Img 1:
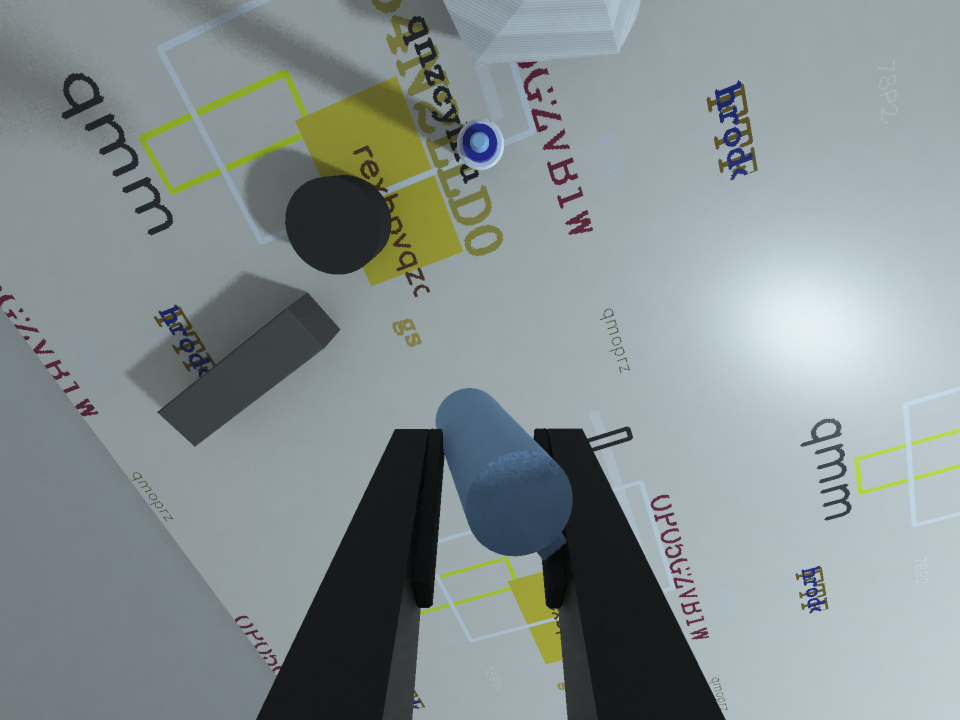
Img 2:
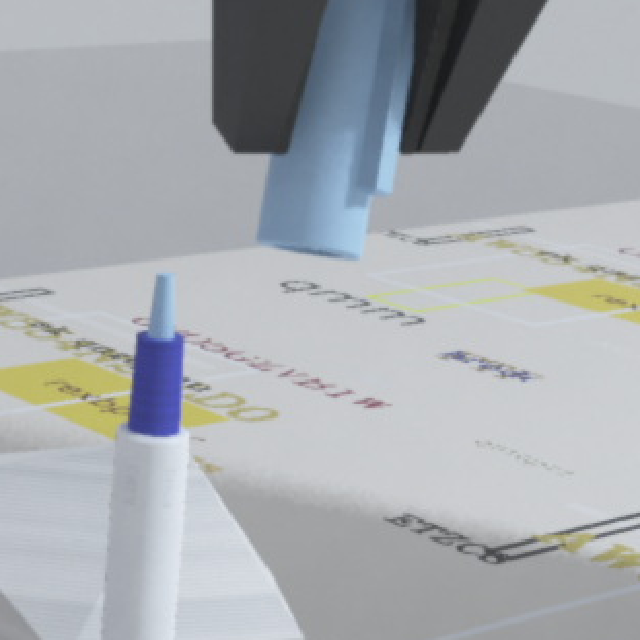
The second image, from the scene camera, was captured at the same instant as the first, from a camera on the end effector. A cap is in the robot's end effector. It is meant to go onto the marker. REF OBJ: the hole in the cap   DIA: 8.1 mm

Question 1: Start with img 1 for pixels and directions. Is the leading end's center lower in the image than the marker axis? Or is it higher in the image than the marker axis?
Lower

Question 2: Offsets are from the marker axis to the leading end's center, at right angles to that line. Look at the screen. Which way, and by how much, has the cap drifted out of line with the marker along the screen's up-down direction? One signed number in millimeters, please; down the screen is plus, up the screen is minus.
+47 mm

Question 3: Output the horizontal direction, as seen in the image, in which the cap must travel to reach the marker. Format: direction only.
right

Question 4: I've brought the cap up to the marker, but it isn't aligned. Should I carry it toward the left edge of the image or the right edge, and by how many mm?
The right edge, 2 mm

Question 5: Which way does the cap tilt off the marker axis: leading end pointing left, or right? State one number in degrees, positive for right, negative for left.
-11

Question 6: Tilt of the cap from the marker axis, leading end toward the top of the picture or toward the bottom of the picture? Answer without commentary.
Down
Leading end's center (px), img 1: (468, 420)
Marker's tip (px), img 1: (478, 140)
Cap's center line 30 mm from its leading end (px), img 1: (506, 482)
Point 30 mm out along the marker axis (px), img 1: (475, 130)
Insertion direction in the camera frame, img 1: [0.01, -0.37, 0.93]
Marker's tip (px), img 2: (165, 273)
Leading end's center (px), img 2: (308, 251)
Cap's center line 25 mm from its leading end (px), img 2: (342, 38)
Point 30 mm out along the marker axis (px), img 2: (182, 54)
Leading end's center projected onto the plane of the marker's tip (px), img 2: (297, 372)
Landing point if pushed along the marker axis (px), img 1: (470, 386)

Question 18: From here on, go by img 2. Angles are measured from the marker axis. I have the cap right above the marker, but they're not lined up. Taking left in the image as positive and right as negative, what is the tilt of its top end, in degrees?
-5°

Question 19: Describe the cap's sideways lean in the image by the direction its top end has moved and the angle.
Right, 5°
